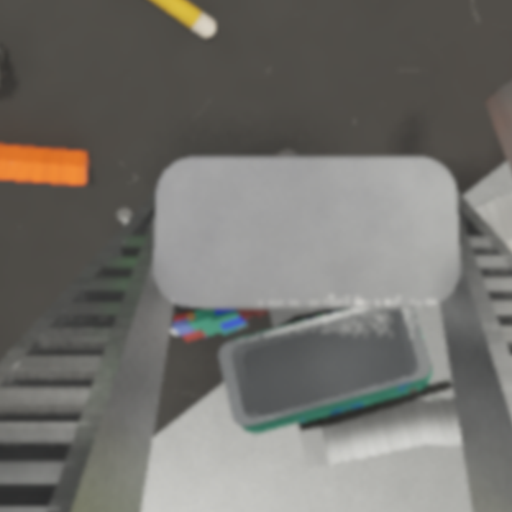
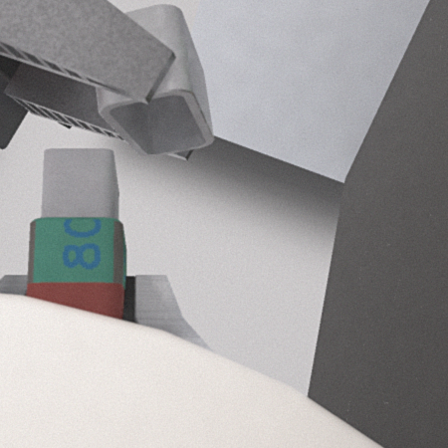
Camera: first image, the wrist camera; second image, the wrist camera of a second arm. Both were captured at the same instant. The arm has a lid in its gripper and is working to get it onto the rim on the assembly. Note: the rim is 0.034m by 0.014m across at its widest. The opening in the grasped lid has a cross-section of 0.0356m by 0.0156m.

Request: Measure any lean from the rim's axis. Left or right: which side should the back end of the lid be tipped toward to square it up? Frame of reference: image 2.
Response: Right
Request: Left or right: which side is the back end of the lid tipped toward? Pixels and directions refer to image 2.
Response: Left
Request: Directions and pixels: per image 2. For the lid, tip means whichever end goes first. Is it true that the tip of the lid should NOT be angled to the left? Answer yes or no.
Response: no
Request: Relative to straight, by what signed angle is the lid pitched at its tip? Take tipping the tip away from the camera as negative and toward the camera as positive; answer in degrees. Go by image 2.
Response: -1.6°
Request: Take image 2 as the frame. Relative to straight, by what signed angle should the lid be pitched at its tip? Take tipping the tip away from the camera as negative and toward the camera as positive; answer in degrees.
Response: +1.6°
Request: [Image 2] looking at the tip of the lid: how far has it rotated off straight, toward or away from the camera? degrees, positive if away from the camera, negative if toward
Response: +1.6°
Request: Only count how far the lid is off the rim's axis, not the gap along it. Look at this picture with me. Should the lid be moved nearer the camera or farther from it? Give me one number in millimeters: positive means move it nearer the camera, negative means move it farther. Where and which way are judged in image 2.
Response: -2.7 mm
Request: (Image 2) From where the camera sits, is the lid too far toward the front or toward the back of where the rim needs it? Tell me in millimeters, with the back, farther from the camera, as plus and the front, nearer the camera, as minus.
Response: -2.7 mm
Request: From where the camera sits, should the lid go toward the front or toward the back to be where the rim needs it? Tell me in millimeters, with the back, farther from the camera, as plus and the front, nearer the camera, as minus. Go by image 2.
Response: +2.7 mm
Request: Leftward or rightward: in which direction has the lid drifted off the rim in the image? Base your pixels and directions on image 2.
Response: Rightward
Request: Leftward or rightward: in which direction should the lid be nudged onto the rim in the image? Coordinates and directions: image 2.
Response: Leftward
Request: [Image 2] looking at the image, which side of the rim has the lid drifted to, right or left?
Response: right
